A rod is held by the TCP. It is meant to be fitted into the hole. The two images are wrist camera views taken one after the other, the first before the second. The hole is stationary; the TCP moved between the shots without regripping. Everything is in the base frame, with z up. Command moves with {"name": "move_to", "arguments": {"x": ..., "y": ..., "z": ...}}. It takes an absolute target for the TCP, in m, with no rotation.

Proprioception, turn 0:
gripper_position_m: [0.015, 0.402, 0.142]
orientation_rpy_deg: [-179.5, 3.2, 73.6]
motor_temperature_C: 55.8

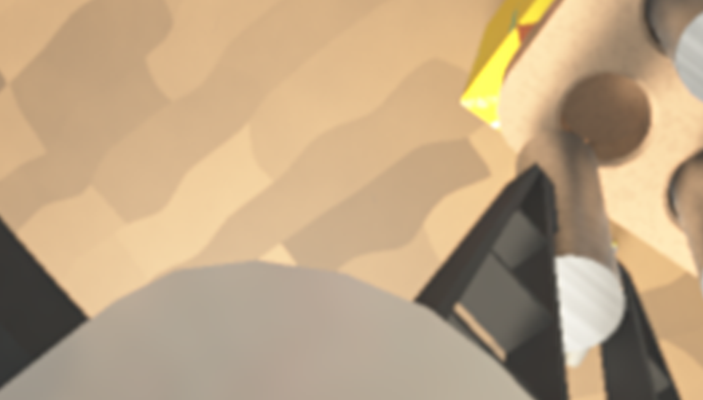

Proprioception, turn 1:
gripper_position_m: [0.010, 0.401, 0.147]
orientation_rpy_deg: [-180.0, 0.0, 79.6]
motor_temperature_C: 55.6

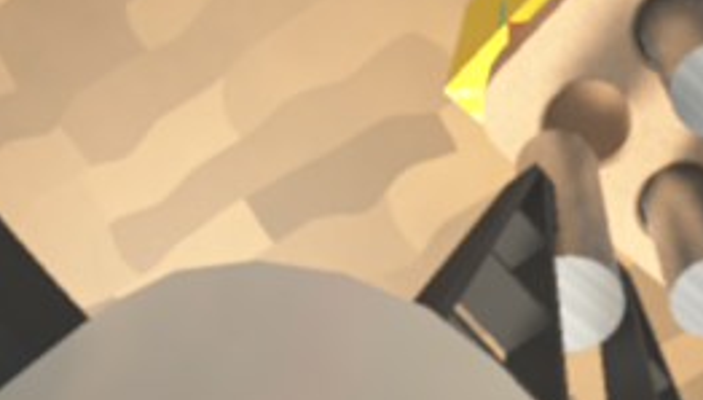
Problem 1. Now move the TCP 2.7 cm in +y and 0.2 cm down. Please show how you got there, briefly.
Now at [0.010, 0.401, 0.147]
Move by [0.000, 0.027, -0.002]
x: 0.010 + 0.000 = 0.010
y: 0.401 + 0.027 = 0.428
z: 0.147 - 0.002 = 0.145
So: {"name": "move_to", "arguments": {"x": 0.010, "y": 0.428, "z": 0.145}}

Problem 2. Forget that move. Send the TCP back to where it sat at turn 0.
{"name": "move_to", "arguments": {"x": 0.015, "y": 0.402, "z": 0.142}}
